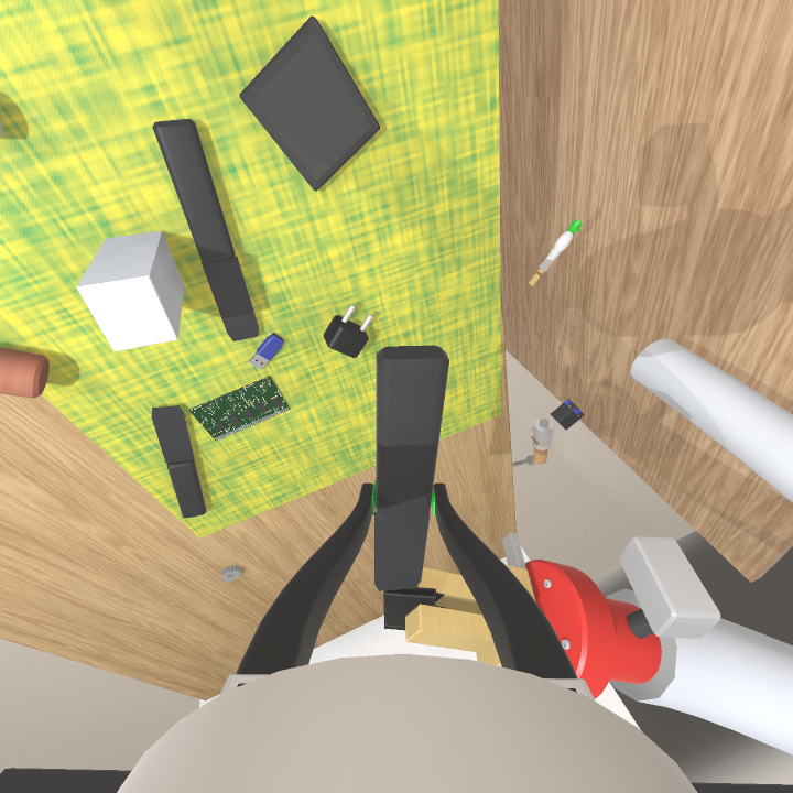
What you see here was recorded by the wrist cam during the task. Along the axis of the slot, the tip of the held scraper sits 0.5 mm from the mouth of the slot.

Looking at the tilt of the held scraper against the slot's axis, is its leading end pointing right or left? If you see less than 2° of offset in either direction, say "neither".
neither
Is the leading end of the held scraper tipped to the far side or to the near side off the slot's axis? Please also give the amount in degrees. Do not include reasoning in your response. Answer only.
Near side, 3°
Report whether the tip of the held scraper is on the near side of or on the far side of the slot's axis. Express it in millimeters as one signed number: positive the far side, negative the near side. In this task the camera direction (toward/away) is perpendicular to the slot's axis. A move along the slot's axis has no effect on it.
0.4
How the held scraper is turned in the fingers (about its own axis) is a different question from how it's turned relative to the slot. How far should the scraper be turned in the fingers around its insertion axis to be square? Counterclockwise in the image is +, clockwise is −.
-7°
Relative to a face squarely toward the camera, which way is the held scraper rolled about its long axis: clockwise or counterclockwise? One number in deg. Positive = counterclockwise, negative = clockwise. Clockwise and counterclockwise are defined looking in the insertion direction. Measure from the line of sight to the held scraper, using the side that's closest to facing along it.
10
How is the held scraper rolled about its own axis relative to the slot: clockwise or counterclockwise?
Counterclockwise
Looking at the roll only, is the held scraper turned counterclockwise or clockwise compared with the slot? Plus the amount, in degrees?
Counterclockwise, 10°
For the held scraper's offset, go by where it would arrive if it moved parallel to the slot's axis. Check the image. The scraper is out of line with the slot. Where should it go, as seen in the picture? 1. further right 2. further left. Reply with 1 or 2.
1
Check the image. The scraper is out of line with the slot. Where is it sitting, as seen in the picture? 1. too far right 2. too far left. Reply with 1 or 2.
2
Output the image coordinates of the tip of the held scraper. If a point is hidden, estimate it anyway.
x=397, y=589
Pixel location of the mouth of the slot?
x=410, y=591
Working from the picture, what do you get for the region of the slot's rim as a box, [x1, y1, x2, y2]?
[386, 586, 434, 595]
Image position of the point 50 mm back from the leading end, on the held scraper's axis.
x=401, y=533
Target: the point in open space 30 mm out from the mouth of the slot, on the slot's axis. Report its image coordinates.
x=411, y=562
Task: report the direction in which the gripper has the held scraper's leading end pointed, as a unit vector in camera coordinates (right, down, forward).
[-0.02, 0.79, 0.61]
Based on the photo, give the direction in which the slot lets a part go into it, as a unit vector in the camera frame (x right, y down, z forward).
[0.00, 0.76, 0.64]
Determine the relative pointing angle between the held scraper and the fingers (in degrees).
66°
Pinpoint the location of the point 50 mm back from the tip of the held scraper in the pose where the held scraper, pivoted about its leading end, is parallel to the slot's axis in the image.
x=398, y=537
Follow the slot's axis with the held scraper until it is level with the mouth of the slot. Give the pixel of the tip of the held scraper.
x=397, y=589
